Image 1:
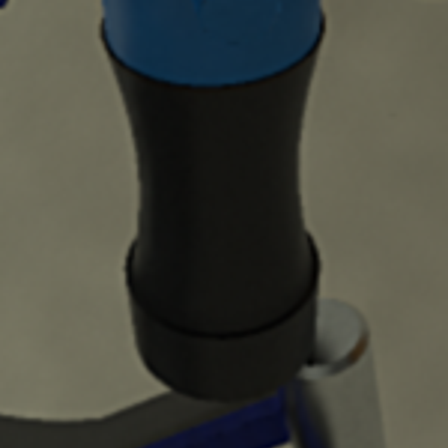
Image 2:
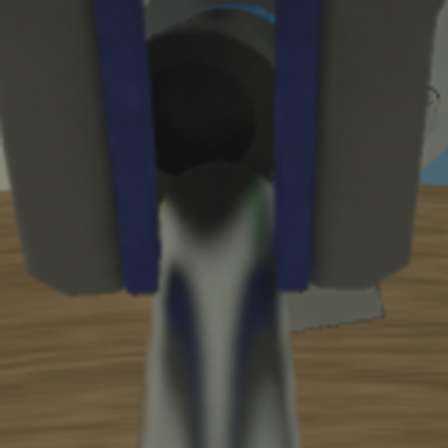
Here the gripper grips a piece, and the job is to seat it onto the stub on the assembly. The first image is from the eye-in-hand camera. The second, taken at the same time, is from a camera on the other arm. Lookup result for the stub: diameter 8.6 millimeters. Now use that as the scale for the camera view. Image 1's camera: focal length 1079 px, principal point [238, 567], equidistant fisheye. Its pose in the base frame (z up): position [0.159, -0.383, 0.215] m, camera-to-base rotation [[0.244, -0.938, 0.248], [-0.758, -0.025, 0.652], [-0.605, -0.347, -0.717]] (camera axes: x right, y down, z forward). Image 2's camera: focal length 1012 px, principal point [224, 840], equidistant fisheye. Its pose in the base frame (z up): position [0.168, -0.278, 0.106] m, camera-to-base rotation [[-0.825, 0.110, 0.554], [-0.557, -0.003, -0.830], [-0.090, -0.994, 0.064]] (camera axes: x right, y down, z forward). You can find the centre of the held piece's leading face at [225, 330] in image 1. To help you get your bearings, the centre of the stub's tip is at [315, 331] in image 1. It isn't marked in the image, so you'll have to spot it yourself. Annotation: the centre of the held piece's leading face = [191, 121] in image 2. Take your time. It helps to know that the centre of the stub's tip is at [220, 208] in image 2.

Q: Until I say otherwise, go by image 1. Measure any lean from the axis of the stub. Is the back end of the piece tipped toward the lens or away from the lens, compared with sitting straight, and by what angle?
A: Toward the lens, 4°
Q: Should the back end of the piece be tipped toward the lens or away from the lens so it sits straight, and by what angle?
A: Away from the lens, 4°
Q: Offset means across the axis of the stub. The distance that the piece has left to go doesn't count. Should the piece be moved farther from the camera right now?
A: No
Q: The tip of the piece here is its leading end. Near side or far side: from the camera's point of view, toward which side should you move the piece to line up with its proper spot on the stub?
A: Near side
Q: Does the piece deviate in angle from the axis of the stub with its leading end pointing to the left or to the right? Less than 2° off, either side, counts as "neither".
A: Left
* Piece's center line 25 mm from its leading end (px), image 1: [215, 85]
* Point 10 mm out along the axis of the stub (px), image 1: [296, 244]
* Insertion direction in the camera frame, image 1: [0.19, 0.47, 0.86]
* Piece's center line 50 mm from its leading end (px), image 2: [243, 48]
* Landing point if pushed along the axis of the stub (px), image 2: [191, 127]
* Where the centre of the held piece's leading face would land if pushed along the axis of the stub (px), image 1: [228, 341]
